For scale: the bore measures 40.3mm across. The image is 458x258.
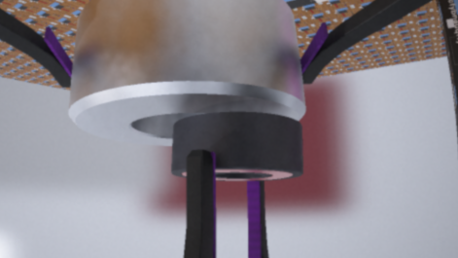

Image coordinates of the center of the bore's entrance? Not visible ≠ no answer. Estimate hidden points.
[188, 128]
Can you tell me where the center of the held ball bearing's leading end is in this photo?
[237, 128]
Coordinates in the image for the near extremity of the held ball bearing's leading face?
[242, 111]
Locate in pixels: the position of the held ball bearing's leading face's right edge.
[300, 129]
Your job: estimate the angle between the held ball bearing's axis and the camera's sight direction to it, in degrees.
77°
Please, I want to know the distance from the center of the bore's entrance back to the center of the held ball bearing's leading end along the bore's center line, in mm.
4 mm
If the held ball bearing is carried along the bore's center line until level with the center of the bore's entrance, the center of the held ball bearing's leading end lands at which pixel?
[237, 116]
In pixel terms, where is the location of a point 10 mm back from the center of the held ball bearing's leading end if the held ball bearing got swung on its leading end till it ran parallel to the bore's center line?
[239, 161]
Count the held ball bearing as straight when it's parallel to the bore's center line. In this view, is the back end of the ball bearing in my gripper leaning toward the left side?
Yes
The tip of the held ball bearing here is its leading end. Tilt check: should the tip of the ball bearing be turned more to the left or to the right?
left
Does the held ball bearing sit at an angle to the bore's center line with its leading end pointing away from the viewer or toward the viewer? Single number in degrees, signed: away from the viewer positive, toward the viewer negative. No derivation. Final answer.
1
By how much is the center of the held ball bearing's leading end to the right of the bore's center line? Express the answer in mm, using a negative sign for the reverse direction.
16
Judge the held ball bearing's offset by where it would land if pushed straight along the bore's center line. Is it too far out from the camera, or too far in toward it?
Too far in toward the camera, 15 mm.
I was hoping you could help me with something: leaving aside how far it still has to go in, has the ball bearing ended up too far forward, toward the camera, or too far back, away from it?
forward
